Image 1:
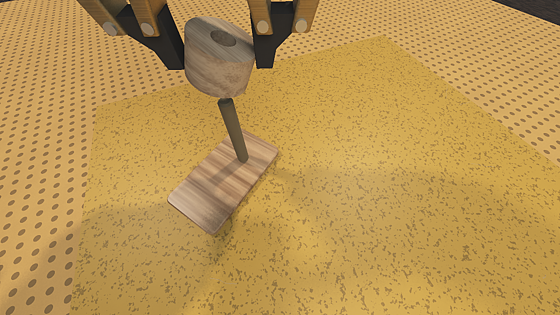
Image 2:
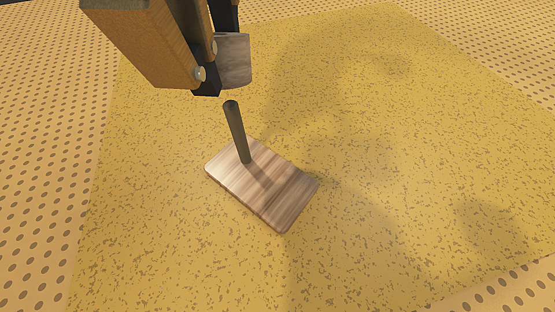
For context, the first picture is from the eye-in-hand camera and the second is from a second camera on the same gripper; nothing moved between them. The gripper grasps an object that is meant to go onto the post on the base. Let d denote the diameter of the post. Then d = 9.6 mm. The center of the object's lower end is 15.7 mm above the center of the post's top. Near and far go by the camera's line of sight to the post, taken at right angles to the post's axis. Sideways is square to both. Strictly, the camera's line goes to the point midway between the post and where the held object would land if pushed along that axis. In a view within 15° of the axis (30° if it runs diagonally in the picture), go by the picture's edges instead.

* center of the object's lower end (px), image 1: [217, 76]
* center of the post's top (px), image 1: [224, 100]
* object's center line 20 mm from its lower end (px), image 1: [223, 40]
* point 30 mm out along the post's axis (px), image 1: [208, 51]
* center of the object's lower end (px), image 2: [221, 81]
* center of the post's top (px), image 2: [229, 103]
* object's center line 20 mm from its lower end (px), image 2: [215, 37]
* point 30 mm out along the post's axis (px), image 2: [215, 55]
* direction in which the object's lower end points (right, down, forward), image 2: [-0.01, 0.82, 0.58]
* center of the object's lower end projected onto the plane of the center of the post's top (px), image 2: [228, 103]
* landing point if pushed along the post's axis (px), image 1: [224, 99]
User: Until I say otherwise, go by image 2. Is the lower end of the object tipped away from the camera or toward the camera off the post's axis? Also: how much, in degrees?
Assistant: toward, 21°
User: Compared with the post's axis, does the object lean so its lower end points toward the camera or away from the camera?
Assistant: toward
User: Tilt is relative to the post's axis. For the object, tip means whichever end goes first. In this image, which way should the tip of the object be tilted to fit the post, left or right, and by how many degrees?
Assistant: Right, 8 degrees
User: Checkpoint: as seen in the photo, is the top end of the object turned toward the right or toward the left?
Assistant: right
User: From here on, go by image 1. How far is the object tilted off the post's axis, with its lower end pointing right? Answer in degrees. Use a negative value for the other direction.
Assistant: -21
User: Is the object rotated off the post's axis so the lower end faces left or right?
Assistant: left
